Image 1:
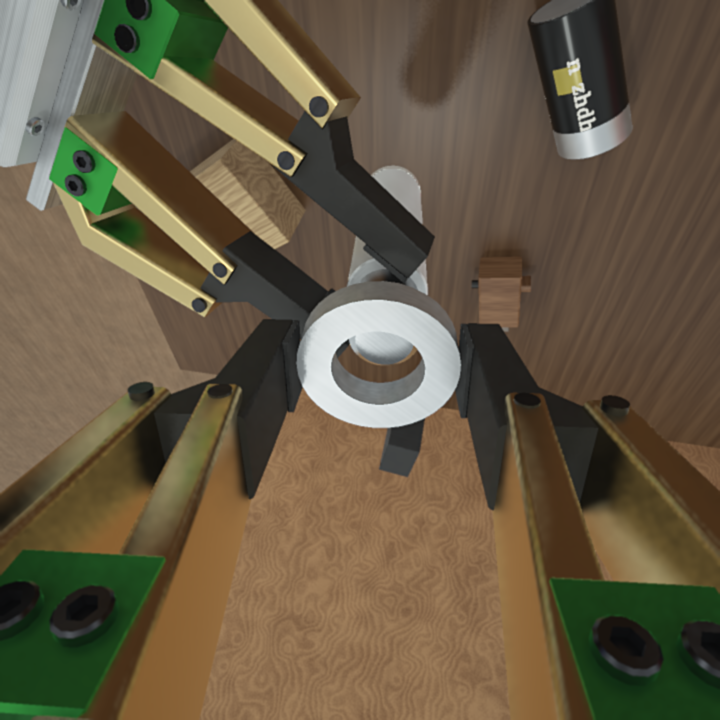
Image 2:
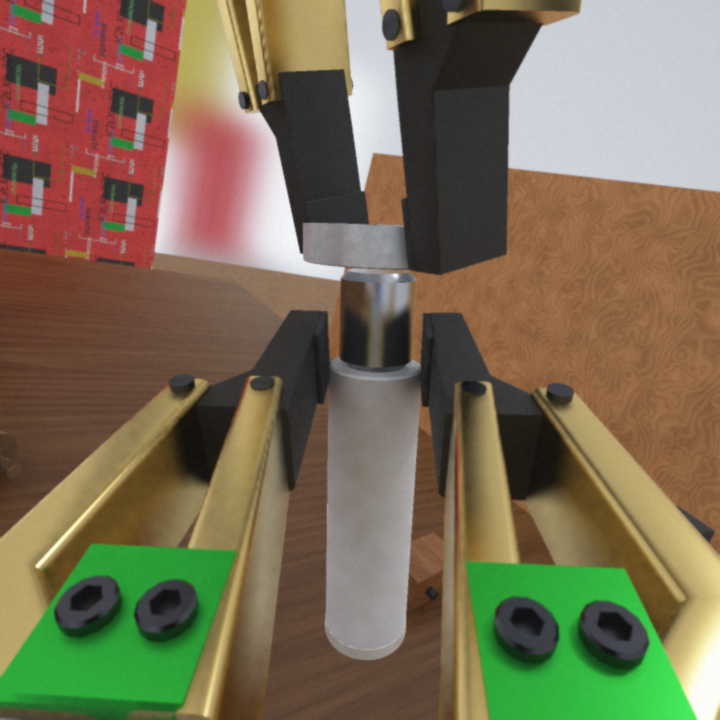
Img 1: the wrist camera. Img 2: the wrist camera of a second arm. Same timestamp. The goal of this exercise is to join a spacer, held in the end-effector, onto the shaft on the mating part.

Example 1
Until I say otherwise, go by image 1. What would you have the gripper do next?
It's lined up and straight, so guide it straight on.
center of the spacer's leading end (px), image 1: (379,349)
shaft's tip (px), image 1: (384,341)
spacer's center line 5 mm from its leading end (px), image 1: (378,360)
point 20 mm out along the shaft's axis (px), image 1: (381,390)
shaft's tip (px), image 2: (378,270)
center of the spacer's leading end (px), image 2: (384,262)
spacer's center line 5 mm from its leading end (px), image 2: (385,242)
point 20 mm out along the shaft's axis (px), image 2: (382,189)
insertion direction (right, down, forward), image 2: [-0.03, 0.96, 0.27]
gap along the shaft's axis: 2.4 mm
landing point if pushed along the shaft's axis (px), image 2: (384,271)
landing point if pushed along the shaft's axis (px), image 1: (379,343)
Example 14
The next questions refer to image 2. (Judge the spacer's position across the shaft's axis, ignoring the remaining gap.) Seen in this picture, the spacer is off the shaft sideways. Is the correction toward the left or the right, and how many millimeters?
Toward the left, 1.4 mm
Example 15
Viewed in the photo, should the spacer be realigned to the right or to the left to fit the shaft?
Left
